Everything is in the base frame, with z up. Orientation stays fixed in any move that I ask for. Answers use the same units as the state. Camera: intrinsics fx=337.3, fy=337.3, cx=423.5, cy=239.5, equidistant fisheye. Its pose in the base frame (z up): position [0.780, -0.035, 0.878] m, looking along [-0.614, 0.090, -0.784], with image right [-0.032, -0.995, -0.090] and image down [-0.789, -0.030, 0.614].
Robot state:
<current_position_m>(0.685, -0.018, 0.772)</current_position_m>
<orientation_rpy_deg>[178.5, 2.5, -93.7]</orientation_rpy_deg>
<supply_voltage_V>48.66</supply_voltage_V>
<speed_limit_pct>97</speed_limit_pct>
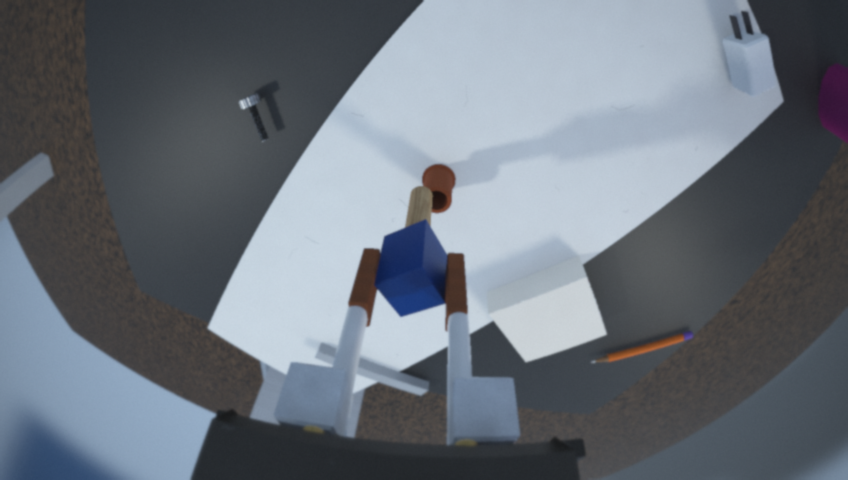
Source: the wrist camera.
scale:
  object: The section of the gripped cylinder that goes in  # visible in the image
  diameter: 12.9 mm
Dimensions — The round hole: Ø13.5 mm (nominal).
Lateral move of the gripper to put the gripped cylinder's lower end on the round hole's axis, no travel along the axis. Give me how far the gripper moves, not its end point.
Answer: (-0.005, -0.009, 0.000)

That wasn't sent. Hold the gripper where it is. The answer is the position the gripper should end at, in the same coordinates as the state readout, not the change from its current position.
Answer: (0.685, -0.018, 0.772)
